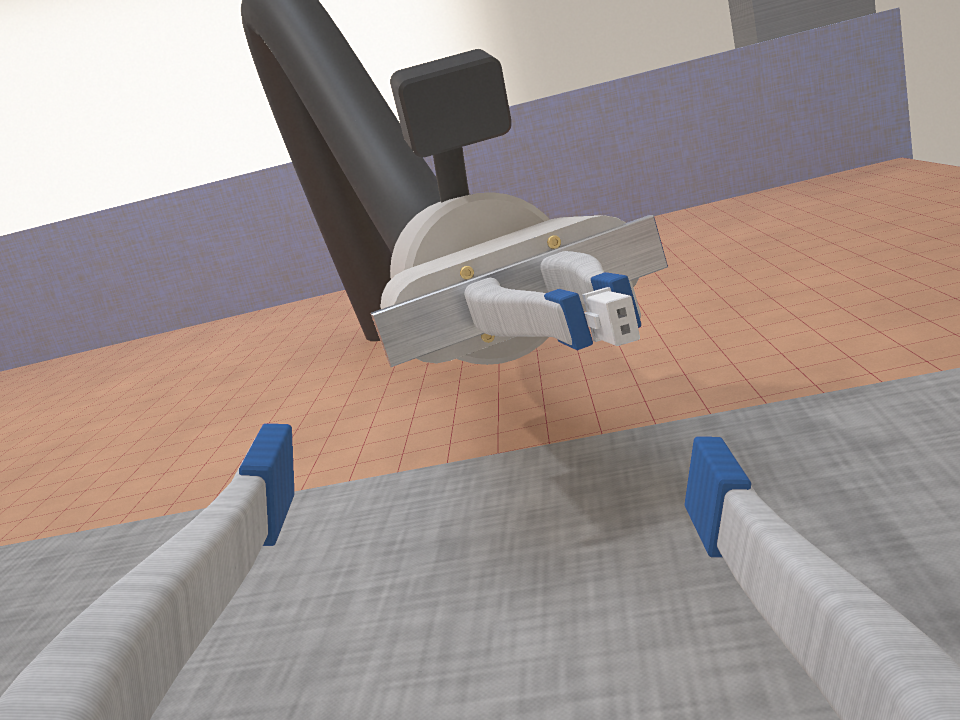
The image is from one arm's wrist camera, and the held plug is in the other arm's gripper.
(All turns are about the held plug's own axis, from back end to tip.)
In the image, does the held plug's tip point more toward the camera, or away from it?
toward

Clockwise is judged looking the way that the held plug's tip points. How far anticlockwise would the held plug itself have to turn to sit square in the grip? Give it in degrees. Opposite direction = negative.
-4.0
